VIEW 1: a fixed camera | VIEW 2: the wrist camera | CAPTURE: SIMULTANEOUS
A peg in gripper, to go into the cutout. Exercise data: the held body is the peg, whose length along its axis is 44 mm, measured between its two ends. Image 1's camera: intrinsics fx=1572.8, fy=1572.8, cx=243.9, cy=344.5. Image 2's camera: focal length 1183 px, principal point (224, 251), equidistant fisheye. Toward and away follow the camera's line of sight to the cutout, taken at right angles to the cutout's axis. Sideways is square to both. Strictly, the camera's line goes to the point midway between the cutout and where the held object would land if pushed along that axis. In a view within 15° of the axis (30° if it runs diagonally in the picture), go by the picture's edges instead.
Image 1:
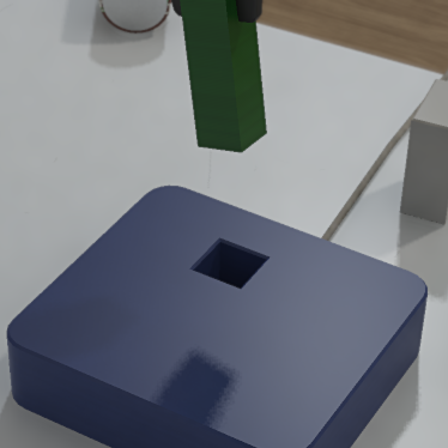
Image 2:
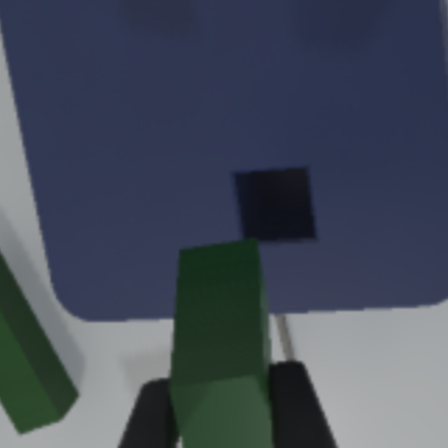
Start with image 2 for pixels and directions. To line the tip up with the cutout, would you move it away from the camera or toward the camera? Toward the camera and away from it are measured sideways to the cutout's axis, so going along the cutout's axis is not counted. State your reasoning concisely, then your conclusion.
Image 2: tip at (224, 277), cutout at (274, 206)
Image 1: tip at (232, 140), cutout at (230, 262)
Let g be the gap along the axis, d the offset away from image 2's camera, and s the offset to the right in image 2
s ≈ -1.0 mm
In image 2 it looks 14.9 mm out along the axis: 0.37 g + 0.93 d = 14.9
In image 1 it looks 32.2 mm out along the axis: 0.78 g + 0.25 d + 0.58 s = 32.2
Solving: g = 42.3 mm, d = -0.8 mm
Answer: Away
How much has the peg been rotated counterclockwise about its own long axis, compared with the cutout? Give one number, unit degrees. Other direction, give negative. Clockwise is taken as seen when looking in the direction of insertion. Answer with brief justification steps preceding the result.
Across its tip, its midline runs from (186, 283) to (262, 272)
Matched to the cutout, that would run from (186, 283) to (262, 272)
So it's rolled about 0°
Answer: 0
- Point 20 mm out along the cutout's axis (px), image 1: (232, 205)
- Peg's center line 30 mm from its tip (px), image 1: (220, 30)
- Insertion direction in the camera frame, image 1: [-0.03, 0.74, 0.67]
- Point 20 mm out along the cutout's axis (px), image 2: (253, 240)
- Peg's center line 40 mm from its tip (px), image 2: (224, 406)
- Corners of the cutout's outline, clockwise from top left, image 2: (232, 173), (305, 168), (315, 238), (243, 243)
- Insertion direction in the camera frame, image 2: [0.23, -0.36, 0.91]
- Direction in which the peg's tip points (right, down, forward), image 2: [0.00, -0.44, 0.90]
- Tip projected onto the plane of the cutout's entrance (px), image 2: (272, 200)
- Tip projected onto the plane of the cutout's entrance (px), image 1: (228, 265)
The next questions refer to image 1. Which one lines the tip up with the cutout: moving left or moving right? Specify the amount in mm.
Right, 0.5 mm
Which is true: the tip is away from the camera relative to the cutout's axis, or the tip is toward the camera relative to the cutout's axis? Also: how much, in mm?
Toward, 1.3 mm
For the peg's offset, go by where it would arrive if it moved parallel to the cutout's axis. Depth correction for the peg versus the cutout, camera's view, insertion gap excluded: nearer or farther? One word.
farther
